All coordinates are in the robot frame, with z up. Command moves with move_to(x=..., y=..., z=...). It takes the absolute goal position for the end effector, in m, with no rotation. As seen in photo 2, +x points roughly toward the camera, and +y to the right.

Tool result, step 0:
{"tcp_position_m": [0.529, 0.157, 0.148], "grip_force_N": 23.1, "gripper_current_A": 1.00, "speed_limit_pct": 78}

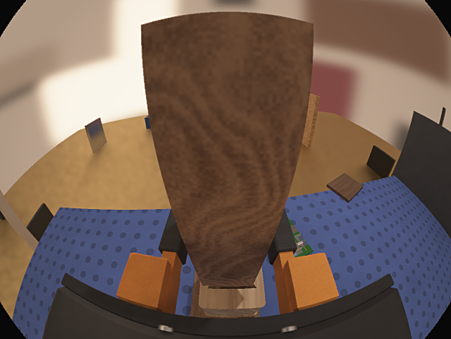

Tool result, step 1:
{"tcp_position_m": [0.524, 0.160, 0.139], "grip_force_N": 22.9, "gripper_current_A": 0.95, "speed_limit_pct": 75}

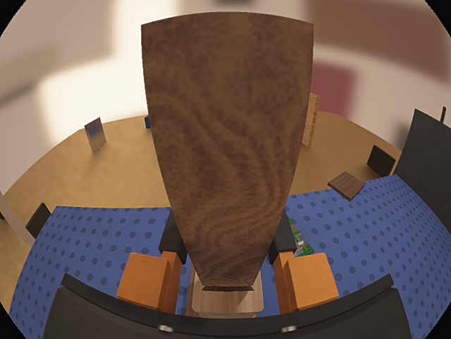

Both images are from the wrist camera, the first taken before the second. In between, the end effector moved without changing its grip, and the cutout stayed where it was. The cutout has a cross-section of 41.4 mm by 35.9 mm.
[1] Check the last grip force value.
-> 22.9 N
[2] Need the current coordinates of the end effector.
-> [0.524, 0.160, 0.139]
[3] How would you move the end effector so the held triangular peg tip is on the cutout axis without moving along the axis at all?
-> move_to(x=0.525, y=0.160, z=0.139)
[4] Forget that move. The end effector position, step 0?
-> [0.529, 0.157, 0.148]
